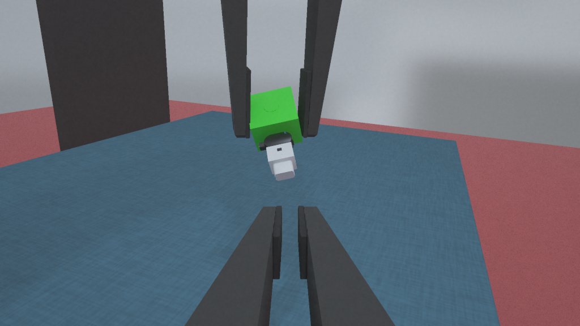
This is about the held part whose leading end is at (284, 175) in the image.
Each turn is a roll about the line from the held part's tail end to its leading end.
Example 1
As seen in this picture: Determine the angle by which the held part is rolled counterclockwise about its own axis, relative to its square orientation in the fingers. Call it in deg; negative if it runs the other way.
18
